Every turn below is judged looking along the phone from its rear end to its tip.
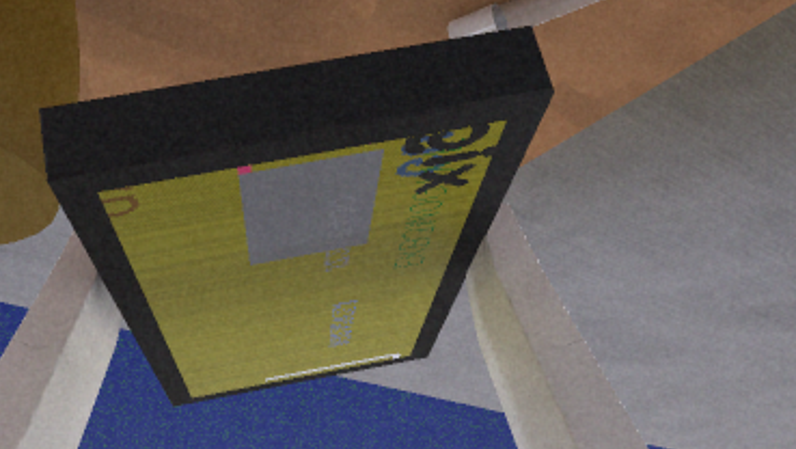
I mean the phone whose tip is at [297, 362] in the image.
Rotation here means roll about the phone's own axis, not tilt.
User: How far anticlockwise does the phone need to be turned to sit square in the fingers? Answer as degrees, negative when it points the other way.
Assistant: -11
